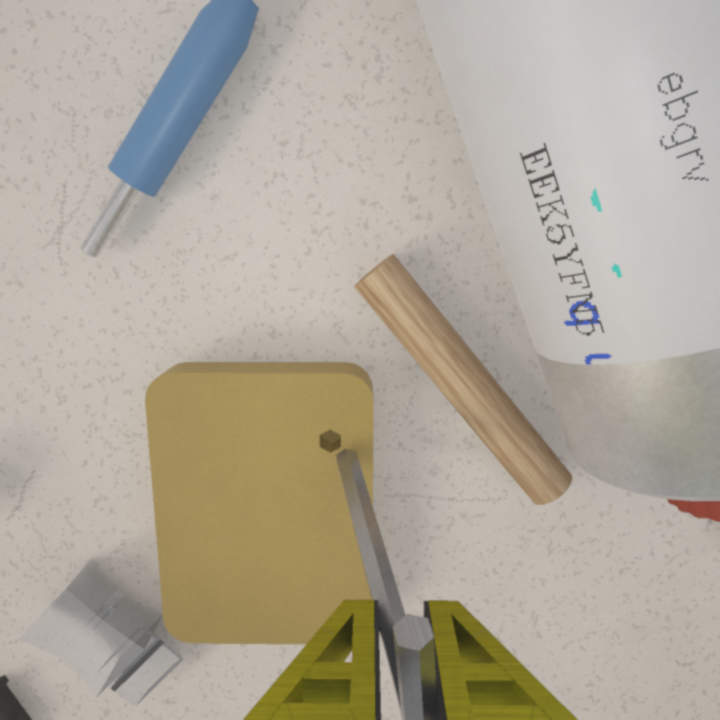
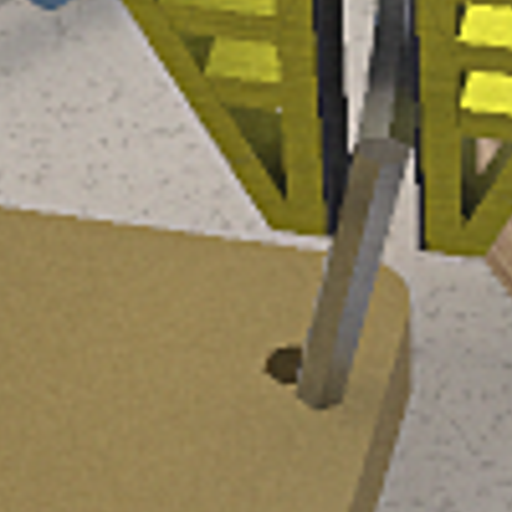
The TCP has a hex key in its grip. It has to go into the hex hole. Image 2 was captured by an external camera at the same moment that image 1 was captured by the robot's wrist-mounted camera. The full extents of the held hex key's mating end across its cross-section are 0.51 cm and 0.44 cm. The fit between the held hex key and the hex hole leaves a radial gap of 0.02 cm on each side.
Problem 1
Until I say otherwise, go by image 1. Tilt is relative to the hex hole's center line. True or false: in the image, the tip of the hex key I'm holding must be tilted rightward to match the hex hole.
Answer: True
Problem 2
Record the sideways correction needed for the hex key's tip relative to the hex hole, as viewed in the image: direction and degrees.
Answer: Right, 15°
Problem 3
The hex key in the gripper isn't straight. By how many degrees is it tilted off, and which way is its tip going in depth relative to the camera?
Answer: 16°, tip toward the camera
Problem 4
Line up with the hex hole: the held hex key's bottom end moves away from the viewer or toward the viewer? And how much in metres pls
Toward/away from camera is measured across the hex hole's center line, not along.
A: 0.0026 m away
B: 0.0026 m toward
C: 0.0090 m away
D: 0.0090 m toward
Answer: B
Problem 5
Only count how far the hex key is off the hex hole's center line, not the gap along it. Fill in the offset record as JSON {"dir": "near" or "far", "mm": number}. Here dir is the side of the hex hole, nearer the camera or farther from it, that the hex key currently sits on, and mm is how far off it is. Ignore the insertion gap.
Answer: {"dir": "far", "mm": 2.6}
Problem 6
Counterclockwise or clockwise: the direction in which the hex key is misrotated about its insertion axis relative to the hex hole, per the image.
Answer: counterclockwise
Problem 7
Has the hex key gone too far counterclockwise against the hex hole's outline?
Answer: Yes
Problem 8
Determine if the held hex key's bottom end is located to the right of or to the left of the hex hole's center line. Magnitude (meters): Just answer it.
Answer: Right, 0.0038 m
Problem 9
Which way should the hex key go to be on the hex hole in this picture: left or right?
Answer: left
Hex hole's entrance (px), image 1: x=330, y=441
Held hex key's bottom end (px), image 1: x=346, y=456
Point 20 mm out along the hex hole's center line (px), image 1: x=323, y=479
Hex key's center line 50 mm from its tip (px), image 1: x=407, y=677
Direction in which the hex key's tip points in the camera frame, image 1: [-0.20, -0.51, 0.84]
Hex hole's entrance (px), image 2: x=291, y=365
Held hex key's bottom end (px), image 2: x=319, y=388
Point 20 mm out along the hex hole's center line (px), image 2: x=281, y=210
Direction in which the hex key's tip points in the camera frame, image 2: [-0.12, 0.33, 0.93]
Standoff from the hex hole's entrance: 0.0009 m
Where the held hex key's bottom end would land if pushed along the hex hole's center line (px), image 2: x=319, y=394
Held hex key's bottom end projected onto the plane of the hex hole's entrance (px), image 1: x=346, y=455
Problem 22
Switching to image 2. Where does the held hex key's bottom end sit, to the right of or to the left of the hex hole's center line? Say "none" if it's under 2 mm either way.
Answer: Right
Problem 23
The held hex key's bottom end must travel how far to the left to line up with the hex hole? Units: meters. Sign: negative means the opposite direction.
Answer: 0.0025
